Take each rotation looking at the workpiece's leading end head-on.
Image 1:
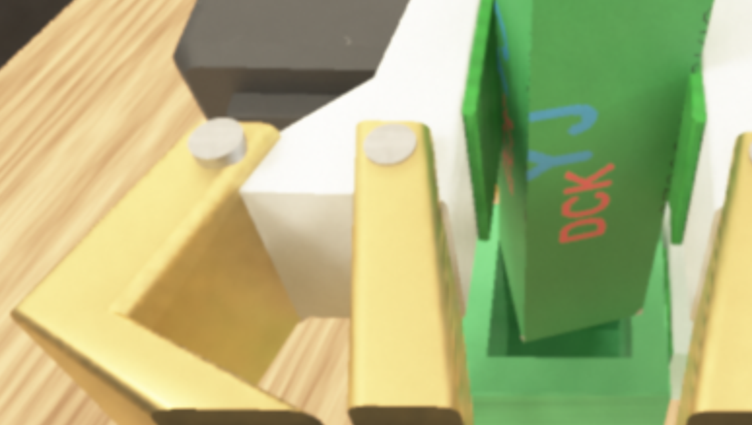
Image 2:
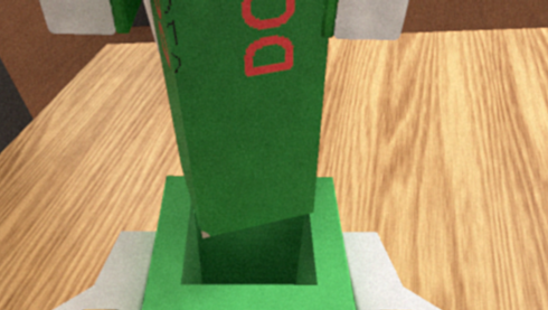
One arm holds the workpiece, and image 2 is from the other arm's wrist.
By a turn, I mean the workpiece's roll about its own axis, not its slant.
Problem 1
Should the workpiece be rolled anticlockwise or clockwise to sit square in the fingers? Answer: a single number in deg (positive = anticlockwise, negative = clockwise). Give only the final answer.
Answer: 17
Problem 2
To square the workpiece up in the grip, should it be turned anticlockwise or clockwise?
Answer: anticlockwise
